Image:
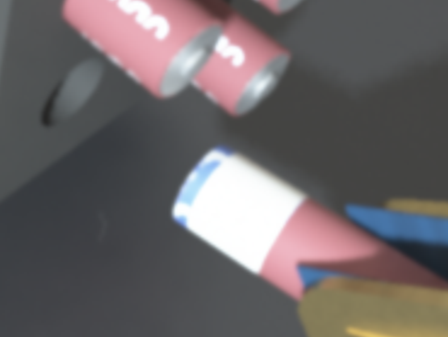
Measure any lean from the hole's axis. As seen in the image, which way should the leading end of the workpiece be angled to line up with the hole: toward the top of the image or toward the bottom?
top
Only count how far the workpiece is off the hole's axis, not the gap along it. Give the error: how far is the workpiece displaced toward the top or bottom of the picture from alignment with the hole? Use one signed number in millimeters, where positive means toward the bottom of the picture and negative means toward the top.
-2.6 mm
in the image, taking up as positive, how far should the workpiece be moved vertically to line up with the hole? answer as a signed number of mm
-2.6 mm
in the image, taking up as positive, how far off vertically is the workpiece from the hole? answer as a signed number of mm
+2.6 mm
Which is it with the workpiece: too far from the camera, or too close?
Too far from the camera, 4.2 mm.
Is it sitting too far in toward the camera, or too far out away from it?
Too far out away from it
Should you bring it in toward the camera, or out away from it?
In toward the camera
